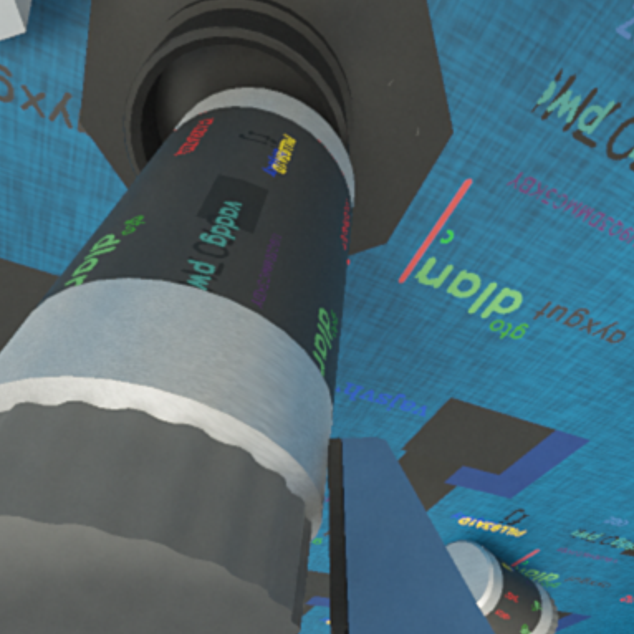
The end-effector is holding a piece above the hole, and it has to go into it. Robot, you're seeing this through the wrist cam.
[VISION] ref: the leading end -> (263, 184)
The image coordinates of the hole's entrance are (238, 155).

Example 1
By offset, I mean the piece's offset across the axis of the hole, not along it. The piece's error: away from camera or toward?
Away from the camera.
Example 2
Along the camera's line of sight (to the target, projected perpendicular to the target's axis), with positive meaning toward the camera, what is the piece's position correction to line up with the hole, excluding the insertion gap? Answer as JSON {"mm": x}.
{"mm": 4}
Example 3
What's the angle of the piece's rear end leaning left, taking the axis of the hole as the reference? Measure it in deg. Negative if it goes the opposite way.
5
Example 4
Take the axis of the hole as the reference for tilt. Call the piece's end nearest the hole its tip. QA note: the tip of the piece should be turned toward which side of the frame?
Left
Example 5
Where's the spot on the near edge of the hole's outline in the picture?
(258, 53)
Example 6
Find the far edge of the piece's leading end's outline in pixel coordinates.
(247, 251)
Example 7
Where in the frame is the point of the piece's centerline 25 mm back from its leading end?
(243, 236)
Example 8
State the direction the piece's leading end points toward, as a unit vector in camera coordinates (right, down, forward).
[0.07, -0.70, 0.71]
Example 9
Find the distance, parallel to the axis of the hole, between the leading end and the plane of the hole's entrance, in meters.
0.003 m
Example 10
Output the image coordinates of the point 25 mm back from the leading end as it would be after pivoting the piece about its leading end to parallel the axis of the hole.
(254, 237)
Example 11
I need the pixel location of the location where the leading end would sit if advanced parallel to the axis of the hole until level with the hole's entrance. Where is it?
(264, 178)
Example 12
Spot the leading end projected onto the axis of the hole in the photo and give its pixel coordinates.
(237, 161)
